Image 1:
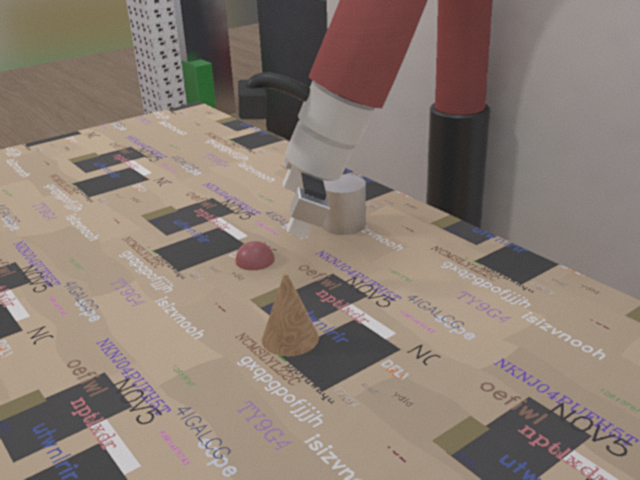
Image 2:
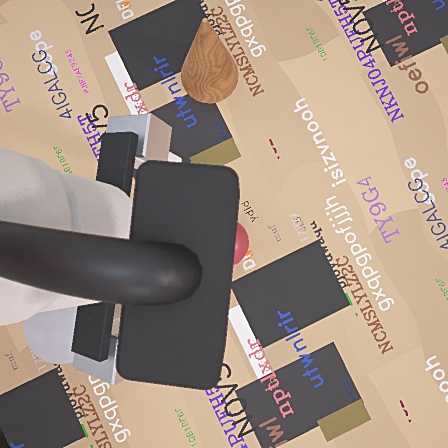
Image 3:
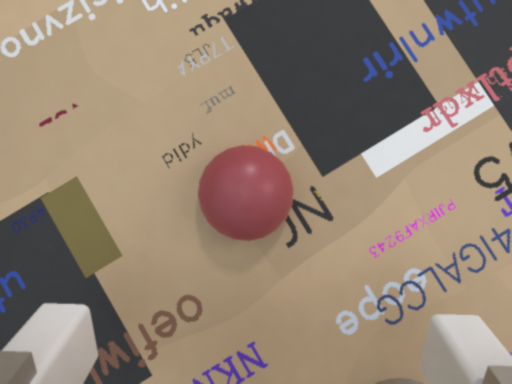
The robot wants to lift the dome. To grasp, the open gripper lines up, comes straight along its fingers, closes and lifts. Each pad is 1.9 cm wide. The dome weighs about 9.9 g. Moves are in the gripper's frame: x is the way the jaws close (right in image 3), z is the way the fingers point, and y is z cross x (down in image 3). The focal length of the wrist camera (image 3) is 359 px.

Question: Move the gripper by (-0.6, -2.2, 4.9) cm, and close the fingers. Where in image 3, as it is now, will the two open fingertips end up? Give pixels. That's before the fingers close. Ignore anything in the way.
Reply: (128, 191) and (363, 196)

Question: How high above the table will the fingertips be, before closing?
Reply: 1.5 cm

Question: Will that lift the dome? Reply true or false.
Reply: false
